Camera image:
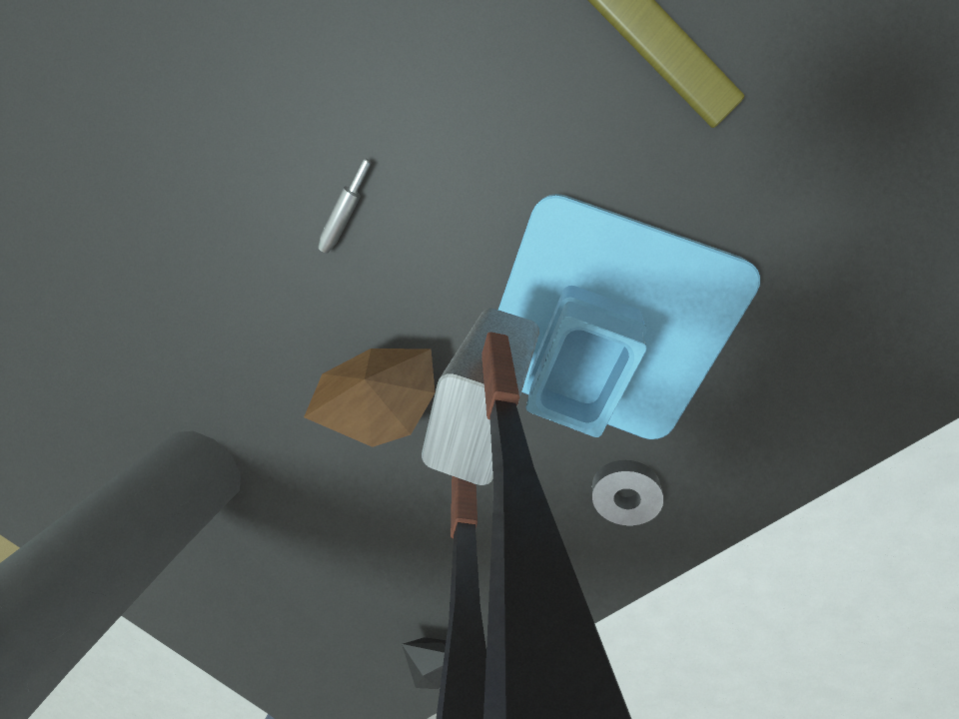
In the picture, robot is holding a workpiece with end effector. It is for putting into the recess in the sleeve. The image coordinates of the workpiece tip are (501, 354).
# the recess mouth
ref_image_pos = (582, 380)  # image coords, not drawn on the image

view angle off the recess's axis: 26.7°
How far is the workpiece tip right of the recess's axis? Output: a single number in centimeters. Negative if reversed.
-3.7
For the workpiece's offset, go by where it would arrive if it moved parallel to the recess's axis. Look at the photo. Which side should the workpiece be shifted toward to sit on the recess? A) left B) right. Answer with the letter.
B
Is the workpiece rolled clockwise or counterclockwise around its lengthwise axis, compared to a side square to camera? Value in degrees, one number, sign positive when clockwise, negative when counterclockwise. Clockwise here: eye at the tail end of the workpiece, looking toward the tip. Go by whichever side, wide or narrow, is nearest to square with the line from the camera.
-6.4
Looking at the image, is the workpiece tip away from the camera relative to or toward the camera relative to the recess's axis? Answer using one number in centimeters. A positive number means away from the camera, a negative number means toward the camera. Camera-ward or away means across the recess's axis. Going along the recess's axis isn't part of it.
-0.6
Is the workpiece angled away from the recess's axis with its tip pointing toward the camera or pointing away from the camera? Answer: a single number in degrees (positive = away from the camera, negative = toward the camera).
-2.1
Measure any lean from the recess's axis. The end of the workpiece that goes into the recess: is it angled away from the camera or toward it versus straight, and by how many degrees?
Toward the camera, 2.1°
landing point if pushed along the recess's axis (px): (502, 351)
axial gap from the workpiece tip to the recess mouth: 0.3 cm
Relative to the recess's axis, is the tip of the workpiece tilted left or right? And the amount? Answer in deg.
right, 1.1°
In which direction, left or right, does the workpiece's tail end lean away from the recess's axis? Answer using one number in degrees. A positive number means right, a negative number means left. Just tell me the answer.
-1.1
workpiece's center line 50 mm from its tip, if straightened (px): (476, 412)
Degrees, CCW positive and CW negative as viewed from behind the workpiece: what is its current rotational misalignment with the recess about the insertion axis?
3.1°
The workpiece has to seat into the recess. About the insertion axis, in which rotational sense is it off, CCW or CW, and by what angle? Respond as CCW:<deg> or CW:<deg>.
CCW:3.1
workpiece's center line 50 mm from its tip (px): (473, 416)
